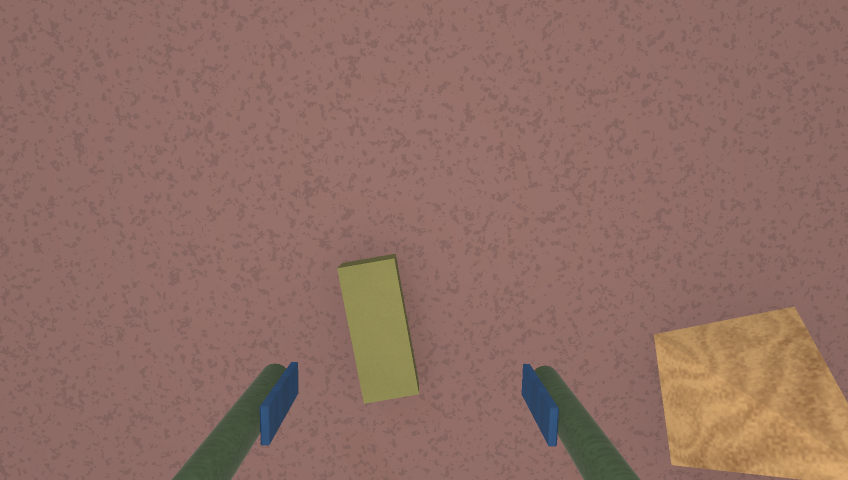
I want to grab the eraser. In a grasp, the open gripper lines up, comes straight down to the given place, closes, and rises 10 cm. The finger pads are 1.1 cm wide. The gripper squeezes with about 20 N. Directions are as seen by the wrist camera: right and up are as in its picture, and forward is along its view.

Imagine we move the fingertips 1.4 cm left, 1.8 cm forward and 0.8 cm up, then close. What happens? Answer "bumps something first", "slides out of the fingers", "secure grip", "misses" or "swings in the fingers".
secure grip
